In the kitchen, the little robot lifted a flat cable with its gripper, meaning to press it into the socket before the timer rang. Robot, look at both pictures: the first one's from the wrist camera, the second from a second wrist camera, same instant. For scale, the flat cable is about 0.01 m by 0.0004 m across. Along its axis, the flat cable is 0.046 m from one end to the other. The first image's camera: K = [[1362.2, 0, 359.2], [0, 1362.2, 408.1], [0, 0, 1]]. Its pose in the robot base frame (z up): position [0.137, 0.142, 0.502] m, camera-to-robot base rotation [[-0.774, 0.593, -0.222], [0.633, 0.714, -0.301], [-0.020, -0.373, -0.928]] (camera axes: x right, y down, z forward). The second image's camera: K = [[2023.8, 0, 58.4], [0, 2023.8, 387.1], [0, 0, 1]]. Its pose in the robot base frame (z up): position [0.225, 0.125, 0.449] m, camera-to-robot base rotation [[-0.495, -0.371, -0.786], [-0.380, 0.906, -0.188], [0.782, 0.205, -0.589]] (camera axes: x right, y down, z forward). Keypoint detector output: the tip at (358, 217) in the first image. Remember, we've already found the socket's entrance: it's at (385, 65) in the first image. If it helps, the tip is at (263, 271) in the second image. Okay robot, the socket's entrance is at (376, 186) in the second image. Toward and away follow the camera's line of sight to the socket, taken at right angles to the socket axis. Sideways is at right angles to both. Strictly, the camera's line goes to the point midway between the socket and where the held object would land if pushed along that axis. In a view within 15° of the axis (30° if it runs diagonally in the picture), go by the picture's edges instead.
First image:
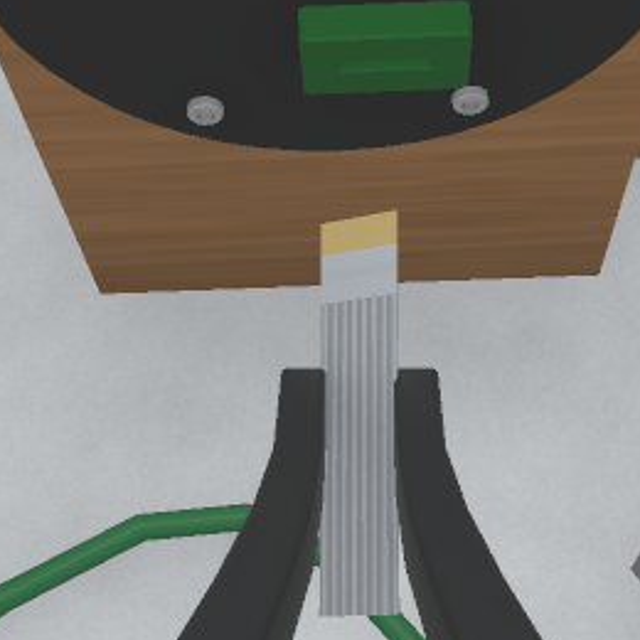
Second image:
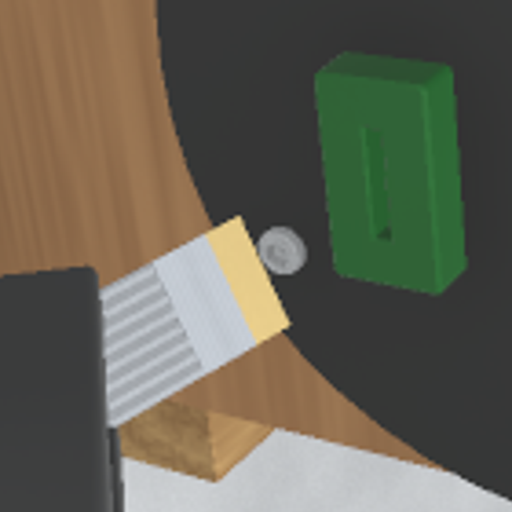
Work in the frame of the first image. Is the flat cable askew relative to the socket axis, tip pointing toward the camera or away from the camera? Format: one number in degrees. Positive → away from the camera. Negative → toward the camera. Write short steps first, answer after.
If it were straight, the flat cable would be seen about 60° from end-on
It's seen about 71° from end-on
Its rear end leans 71 - 60 = 11° away from the camera, so its tip points toward the camera
So: -11
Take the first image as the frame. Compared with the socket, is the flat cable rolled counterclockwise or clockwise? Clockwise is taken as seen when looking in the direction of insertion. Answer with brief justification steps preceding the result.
Across its tip, its midline runs from (322, 224) to (396, 210)
Matched to the socket, that would run from (316, 218) to (401, 217)
So it's rolled about 28° counterclockwise
So: counterclockwise
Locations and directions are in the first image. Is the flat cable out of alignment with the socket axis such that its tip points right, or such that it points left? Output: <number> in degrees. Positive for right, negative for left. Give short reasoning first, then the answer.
Tip at (358, 217)
30 mm back along its center line: (358, 470)
If it were straight, that would be at (367, 457)
The difference has a component of 10.2 px left
At about 8.98 px/mm, that's 10.2 / 8.98 = 1.1 mm
Its rear end leans asin(1.1 / 30) = 2° that way, so its tip points right
So: 2
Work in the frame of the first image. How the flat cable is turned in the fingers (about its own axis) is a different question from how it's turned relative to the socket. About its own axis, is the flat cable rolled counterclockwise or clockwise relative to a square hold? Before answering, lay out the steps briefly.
Across its tip, its midline runs from (322, 224) to (396, 210)
Square in the fingers, that would run from (316, 217) to (401, 217)
So it's rolled about 29° counterclockwise
So: counterclockwise
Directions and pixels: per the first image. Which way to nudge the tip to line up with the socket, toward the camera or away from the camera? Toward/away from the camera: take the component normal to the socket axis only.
away
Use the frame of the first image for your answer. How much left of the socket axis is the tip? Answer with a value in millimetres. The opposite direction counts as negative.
4.1
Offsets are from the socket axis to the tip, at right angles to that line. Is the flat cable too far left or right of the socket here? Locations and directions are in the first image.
left
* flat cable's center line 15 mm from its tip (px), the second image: (132, 344)
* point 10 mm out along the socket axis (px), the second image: (320, 235)
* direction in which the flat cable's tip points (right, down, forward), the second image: [0.74, -0.42, 0.52]
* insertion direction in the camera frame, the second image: [0.60, -0.49, 0.63]
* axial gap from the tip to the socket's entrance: 23.6 mm
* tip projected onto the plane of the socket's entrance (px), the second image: (404, 151)
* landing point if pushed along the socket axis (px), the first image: (352, 51)
